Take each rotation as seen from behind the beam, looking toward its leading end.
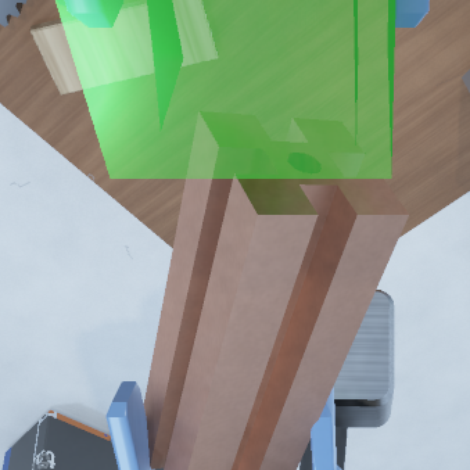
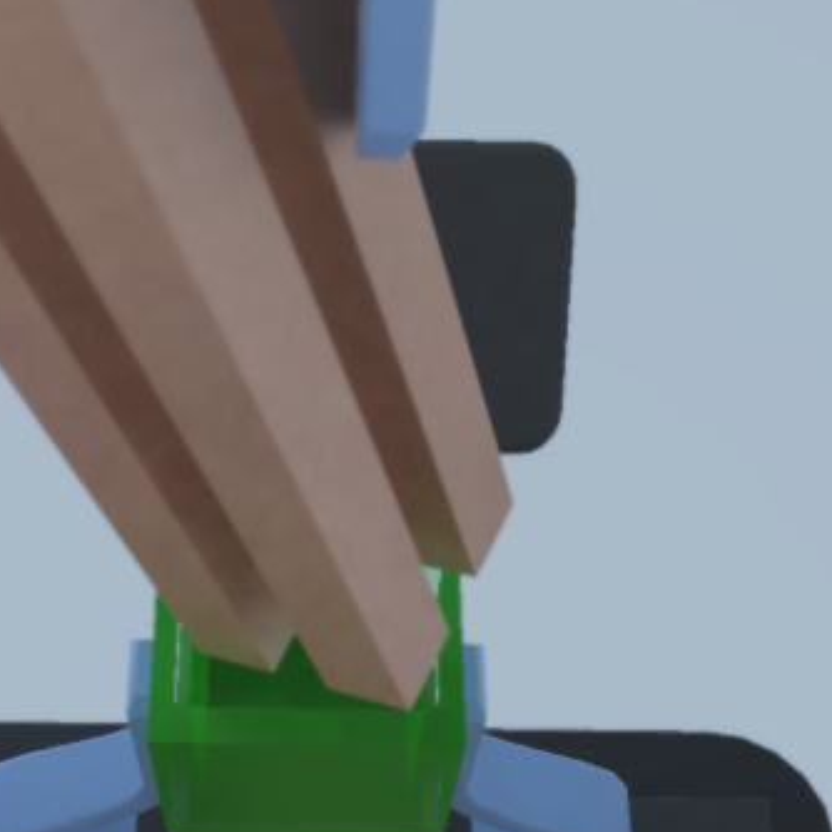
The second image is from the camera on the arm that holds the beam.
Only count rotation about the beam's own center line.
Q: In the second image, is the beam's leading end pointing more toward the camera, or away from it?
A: Away
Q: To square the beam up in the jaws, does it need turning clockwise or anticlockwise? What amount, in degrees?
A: Anticlockwise, 27.0 degrees
